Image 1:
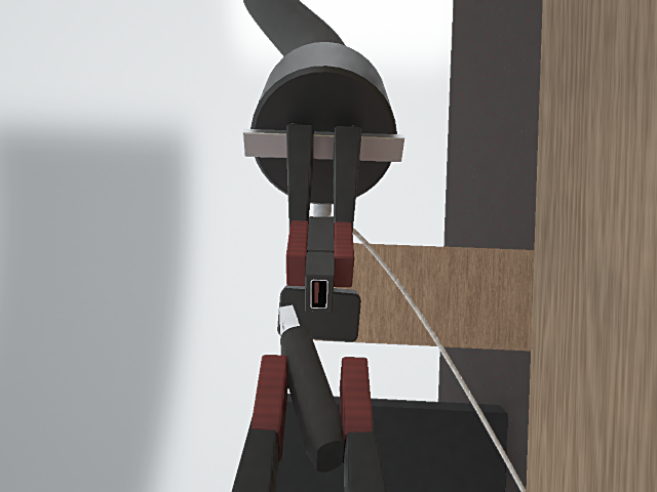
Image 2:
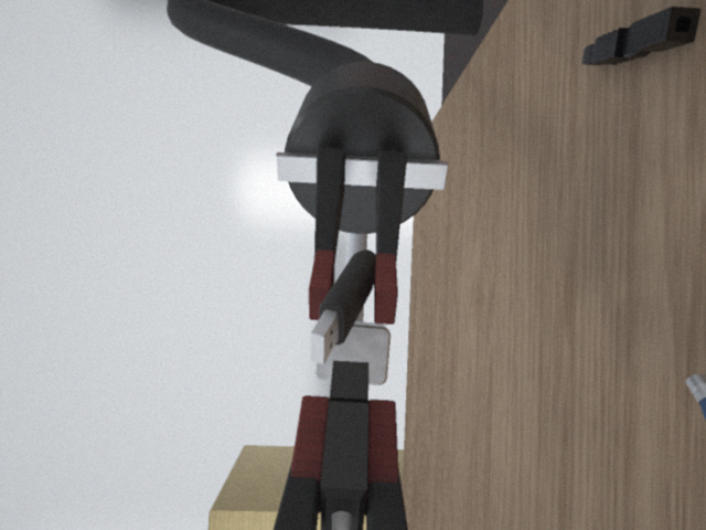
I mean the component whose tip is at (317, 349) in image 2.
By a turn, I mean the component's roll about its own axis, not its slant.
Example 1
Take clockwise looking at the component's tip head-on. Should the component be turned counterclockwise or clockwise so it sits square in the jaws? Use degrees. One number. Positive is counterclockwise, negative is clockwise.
0
